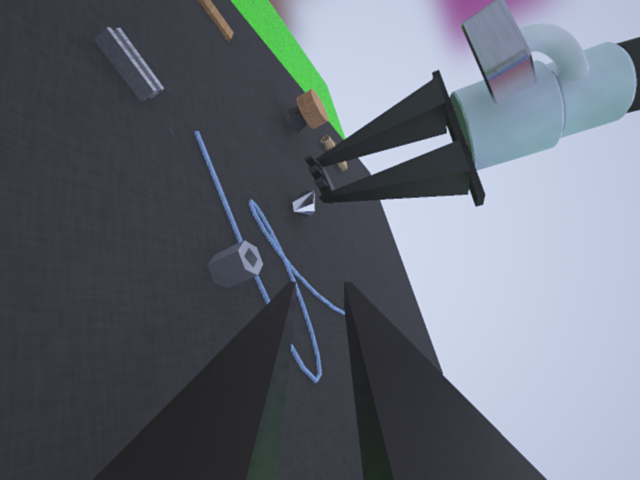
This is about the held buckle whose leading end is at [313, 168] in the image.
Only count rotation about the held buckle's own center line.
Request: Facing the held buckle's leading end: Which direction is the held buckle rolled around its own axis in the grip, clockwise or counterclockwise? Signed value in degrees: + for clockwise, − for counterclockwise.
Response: -12
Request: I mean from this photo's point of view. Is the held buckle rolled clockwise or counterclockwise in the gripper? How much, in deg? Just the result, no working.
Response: Counterclockwise, 12°
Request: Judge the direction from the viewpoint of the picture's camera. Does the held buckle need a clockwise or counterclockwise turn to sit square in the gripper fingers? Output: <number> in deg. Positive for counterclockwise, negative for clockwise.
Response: -12
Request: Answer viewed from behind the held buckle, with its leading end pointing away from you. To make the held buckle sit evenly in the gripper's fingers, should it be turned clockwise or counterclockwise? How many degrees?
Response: Counterclockwise, 12°
